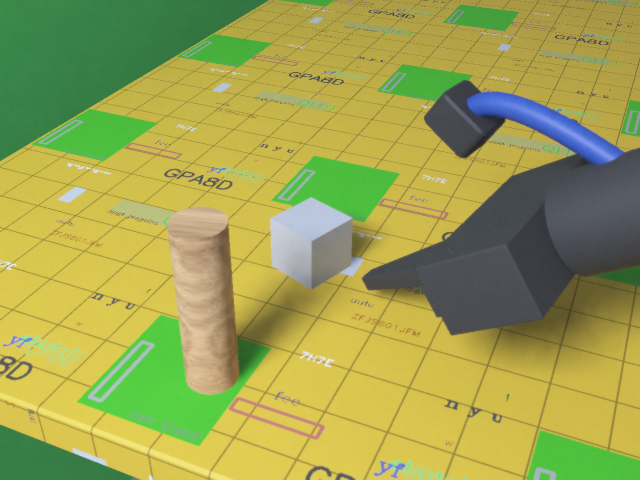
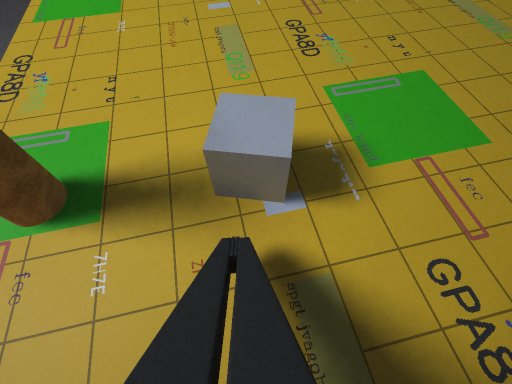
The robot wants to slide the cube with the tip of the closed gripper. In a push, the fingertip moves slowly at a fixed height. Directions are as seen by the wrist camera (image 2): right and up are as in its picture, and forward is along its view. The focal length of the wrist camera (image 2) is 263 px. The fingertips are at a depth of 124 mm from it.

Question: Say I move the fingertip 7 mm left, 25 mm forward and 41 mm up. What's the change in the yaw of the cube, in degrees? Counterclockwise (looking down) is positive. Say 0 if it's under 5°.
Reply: -18

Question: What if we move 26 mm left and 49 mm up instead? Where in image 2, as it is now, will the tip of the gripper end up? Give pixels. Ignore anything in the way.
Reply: [181, 141]
